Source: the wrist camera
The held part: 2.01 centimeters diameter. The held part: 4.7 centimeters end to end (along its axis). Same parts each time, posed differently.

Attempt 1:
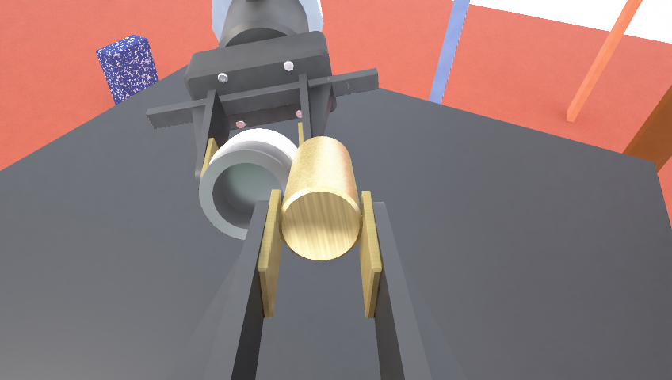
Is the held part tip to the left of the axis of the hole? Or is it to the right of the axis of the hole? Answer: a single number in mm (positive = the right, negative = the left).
21.1
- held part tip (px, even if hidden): (322, 163)
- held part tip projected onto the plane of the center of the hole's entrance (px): (322, 163)
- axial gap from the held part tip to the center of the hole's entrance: 0.7 mm

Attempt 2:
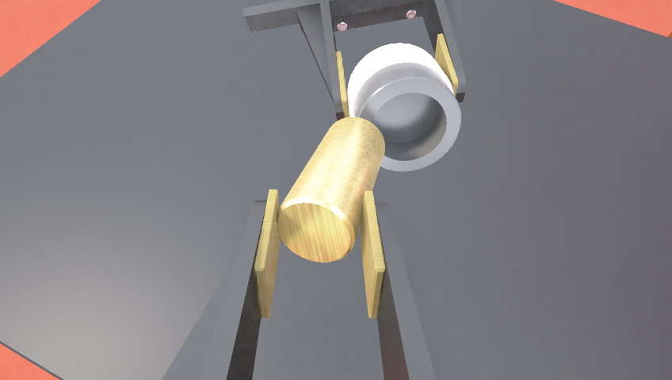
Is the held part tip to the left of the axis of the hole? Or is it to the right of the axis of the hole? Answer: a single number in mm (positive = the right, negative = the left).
-18.1
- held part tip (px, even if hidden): (355, 143)
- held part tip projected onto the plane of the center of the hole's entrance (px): (355, 139)
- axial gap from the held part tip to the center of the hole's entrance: 2.7 mm

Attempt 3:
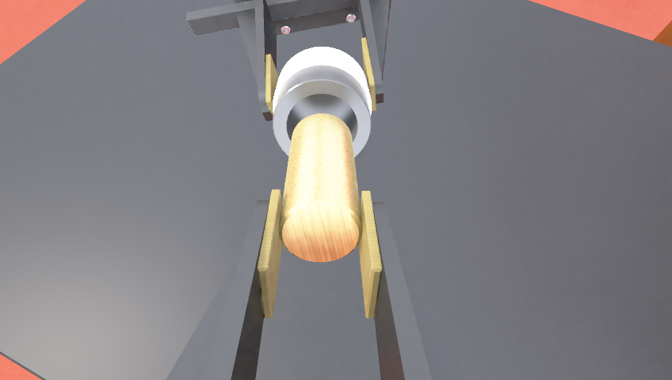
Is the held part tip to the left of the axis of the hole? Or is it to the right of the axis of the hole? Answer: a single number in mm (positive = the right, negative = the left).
0.0
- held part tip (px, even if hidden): (321, 139)
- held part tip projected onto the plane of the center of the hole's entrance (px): (322, 127)
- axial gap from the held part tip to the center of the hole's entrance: 9.0 mm

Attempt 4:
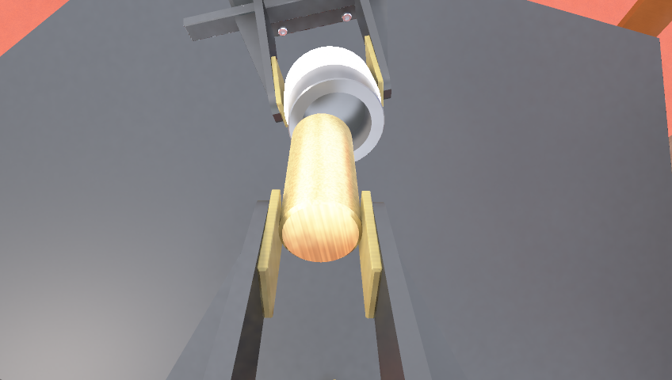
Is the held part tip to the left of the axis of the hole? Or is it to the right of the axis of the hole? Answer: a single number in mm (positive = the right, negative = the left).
-6.0
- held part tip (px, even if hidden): (321, 139)
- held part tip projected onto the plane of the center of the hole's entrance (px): (319, 125)
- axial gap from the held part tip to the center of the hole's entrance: 10.8 mm

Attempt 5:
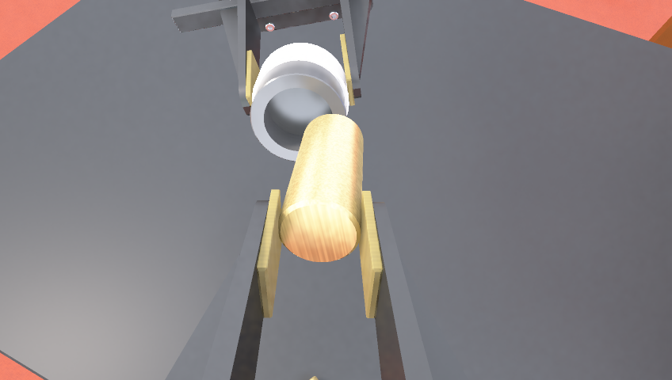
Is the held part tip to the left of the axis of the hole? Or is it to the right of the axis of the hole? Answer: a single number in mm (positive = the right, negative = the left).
12.4
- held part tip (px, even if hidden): (333, 140)
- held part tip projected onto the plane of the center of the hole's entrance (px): (332, 121)
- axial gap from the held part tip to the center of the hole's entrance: 14.0 mm

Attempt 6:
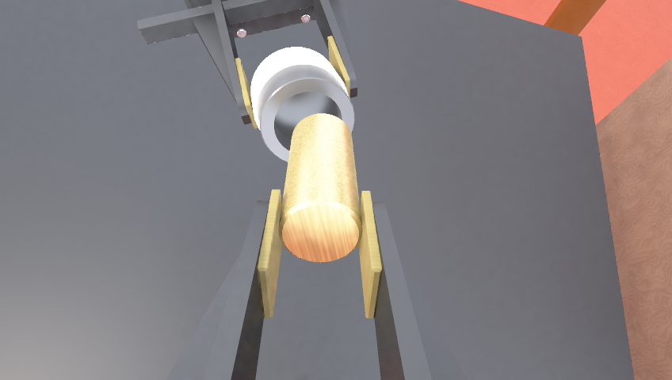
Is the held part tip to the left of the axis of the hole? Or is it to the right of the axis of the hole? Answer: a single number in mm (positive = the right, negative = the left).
2.3
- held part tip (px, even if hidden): (321, 139)
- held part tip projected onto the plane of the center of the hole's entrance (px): (314, 121)
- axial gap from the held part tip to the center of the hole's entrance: 14.2 mm
